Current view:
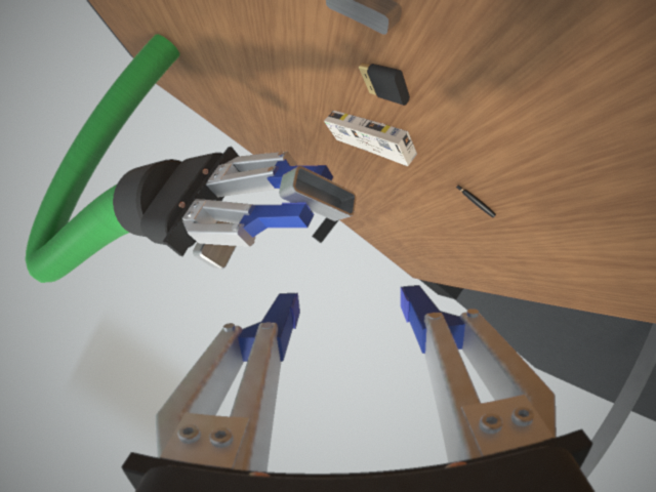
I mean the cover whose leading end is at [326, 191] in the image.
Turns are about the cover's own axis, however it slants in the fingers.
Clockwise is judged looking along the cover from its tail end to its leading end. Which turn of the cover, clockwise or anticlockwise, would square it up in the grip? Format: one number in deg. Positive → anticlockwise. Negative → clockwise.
17.1

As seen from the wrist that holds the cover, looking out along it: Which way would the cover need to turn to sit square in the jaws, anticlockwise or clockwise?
anticlockwise
